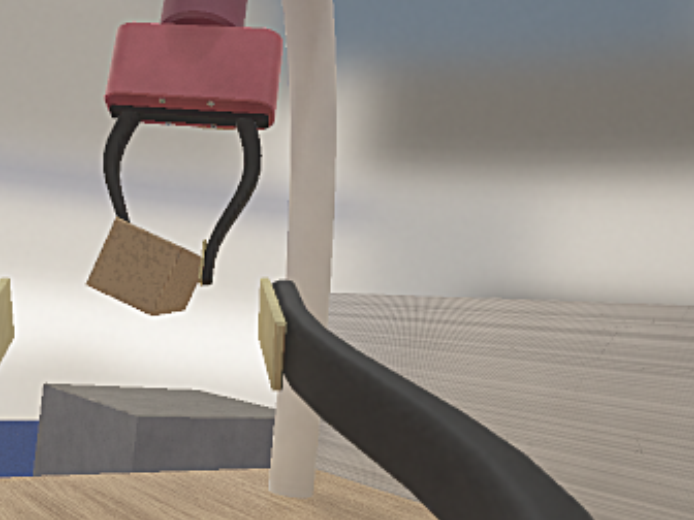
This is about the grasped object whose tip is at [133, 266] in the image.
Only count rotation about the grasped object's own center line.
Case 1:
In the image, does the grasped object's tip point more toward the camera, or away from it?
Toward
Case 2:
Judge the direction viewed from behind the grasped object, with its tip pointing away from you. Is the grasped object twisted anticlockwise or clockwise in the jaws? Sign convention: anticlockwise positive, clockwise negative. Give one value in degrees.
+19
